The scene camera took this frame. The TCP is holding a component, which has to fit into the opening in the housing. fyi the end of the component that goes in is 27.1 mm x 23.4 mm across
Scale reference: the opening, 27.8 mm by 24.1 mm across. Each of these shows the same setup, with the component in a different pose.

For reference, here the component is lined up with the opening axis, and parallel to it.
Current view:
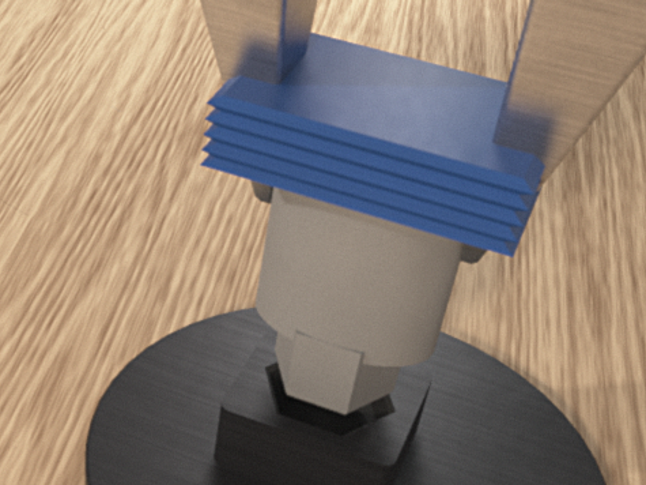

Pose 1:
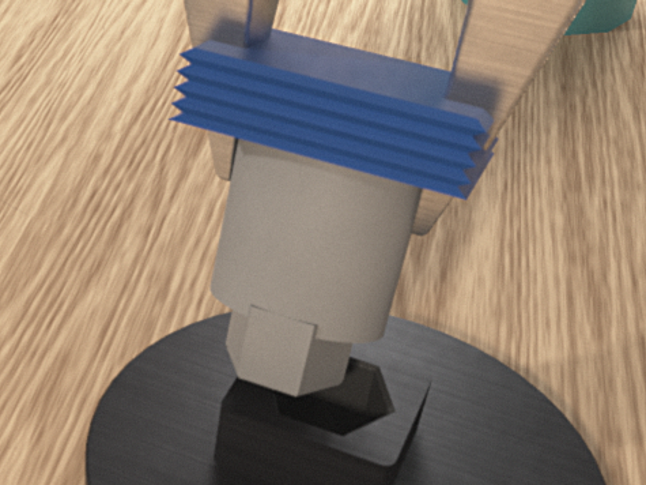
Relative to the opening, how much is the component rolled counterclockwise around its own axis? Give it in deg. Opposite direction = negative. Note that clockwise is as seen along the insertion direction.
1

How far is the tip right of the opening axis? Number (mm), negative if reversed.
-11

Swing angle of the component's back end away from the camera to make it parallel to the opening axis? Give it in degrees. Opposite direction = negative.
-13

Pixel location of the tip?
[282, 366]

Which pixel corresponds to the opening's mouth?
[329, 389]

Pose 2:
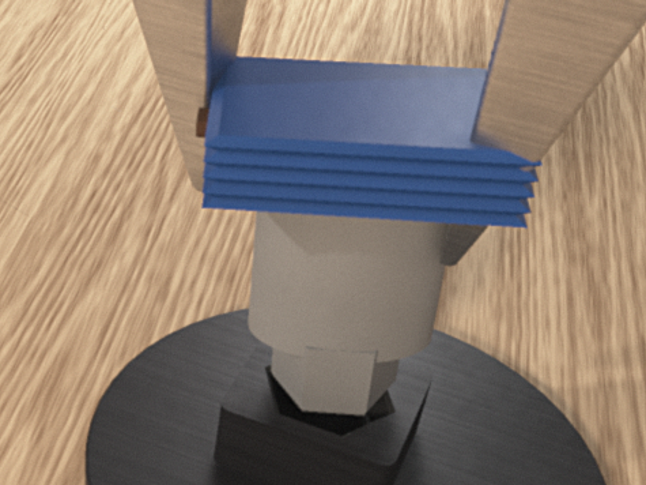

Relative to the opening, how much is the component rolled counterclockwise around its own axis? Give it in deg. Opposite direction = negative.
18

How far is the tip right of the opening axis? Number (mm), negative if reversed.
0

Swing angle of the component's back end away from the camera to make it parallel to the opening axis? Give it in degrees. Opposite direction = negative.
-1

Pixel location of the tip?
[332, 380]

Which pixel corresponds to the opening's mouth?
[329, 389]

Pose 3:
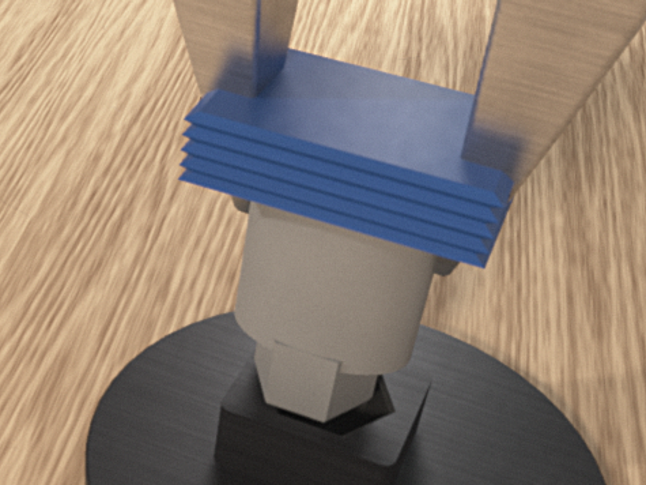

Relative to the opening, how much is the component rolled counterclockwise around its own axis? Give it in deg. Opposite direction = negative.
1

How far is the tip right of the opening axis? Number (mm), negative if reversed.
-4

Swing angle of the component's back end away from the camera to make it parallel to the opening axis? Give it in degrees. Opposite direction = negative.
0

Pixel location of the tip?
[311, 382]

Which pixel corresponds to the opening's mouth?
[329, 389]

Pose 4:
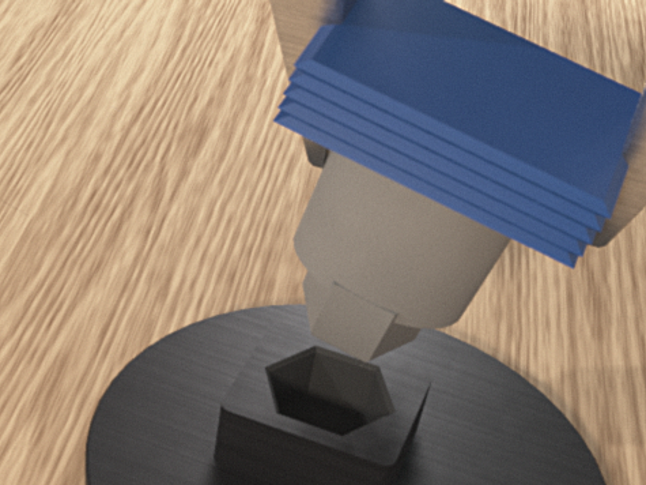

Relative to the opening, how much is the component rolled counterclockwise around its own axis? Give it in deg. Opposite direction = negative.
0

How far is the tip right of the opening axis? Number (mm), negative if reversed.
2

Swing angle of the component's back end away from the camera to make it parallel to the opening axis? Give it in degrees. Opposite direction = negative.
10

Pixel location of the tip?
[355, 315]

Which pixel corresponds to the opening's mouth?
[329, 389]

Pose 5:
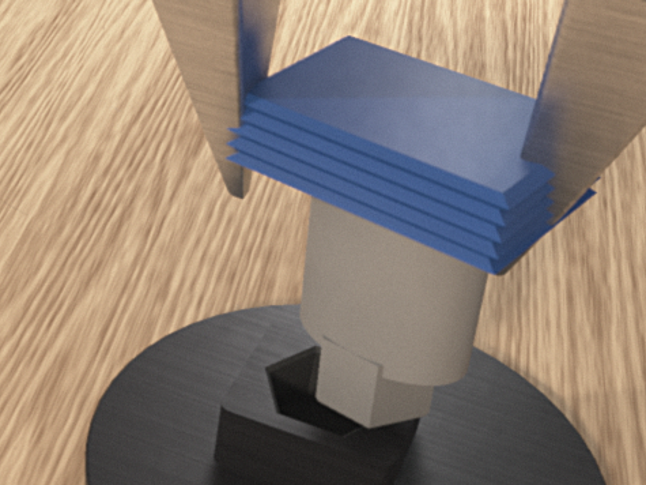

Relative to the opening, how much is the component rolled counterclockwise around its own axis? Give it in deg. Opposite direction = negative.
-18

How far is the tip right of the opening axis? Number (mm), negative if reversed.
9

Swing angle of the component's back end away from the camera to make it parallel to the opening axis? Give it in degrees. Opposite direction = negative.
0

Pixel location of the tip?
[373, 389]

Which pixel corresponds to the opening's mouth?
[329, 389]

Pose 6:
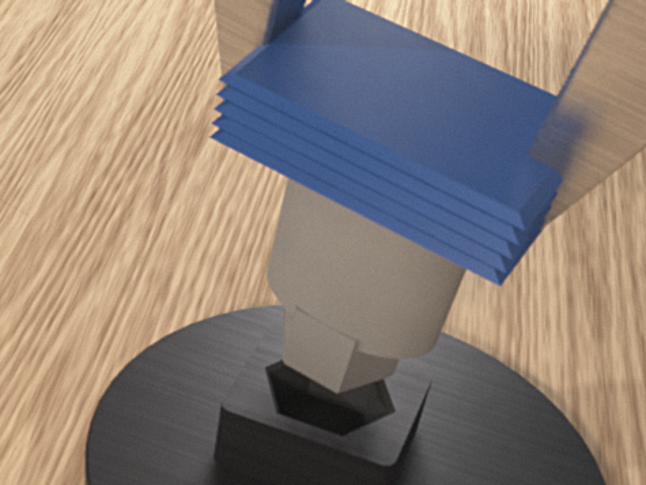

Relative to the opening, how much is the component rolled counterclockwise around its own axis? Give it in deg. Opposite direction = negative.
-10

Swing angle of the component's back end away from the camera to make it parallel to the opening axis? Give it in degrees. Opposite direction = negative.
8

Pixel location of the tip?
[336, 347]

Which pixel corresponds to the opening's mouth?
[329, 389]

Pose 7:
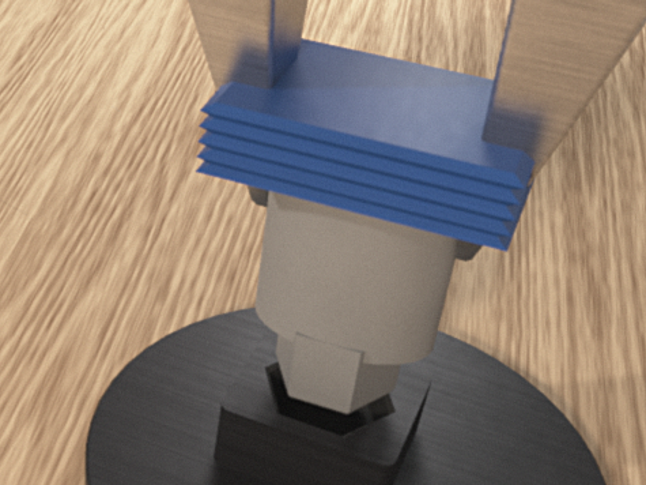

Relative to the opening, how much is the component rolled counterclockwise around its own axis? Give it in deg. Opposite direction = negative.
1

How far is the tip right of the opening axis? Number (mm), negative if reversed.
0

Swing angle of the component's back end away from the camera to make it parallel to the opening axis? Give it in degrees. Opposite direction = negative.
0

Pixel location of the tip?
[333, 374]

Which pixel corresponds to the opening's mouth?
[329, 389]
